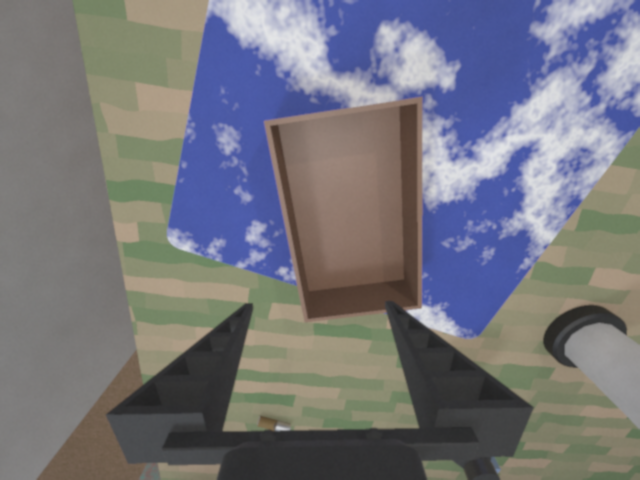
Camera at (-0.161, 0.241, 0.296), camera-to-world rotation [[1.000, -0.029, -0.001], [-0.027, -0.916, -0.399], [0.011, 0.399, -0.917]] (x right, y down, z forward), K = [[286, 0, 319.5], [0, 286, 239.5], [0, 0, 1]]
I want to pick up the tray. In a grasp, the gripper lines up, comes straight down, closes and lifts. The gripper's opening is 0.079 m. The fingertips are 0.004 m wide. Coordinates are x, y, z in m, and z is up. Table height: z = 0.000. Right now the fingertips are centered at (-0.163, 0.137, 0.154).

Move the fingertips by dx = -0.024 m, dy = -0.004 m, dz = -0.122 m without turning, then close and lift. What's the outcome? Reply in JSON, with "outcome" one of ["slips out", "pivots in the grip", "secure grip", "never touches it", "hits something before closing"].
{"outcome": "secure grip"}

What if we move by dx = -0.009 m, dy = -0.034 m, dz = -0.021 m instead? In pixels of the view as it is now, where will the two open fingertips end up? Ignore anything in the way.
(252, 327) and (363, 325)

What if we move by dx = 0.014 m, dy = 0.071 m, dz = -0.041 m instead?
(275, 171) and (400, 170)

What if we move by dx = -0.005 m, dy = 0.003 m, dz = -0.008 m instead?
(246, 294) and (374, 292)

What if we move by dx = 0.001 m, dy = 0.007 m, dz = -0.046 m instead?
(266, 258) and (373, 257)

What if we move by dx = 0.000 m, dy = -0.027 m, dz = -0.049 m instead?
(269, 295) and (369, 294)

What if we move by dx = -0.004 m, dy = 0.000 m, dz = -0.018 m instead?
(252, 289) and (373, 287)

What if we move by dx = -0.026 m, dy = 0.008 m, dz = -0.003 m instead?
(208, 292) and (340, 290)

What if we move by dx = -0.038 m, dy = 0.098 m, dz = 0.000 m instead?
(145, 133) and (316, 131)
